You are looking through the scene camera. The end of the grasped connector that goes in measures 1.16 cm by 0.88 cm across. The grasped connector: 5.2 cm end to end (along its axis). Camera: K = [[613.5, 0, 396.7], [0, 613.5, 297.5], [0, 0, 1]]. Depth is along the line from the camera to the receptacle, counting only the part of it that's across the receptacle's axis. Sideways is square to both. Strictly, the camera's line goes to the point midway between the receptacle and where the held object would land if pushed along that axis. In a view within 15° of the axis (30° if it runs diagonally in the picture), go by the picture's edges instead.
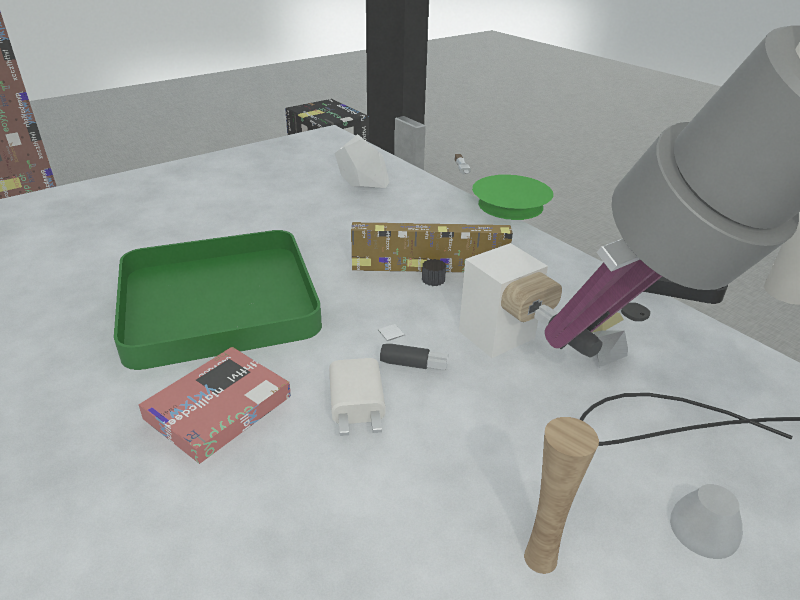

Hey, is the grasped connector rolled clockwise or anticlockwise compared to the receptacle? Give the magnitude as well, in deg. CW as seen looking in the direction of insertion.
Unclear from this view: probably between 20 degrees clockwise and 8 degrees anticlockwise. A closer look or another angle would help.
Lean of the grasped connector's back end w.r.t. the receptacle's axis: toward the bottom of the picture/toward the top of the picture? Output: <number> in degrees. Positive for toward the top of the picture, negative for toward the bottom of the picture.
0
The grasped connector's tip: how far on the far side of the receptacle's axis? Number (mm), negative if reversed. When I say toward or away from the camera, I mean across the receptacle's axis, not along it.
0.0
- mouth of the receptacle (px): (535, 307)
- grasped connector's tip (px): (540, 311)
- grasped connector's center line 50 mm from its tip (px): (592, 347)
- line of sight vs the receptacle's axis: 58 degrees
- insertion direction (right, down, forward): [-0.55, -0.48, 0.68]
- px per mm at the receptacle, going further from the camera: 0.7
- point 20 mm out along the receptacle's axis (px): (554, 321)
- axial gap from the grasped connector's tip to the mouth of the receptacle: 5.6 mm
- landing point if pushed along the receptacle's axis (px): (535, 307)
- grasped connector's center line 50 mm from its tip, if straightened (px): (592, 347)
